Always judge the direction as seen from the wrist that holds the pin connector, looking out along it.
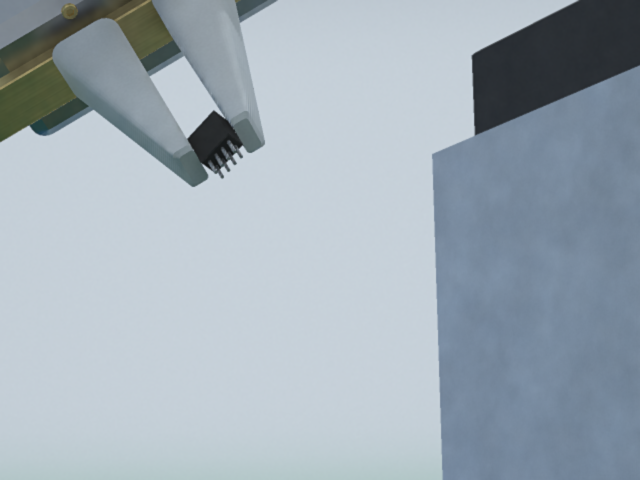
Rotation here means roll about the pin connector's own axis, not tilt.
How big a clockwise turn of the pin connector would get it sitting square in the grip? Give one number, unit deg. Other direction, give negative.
-20
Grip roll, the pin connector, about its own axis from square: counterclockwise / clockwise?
Clockwise
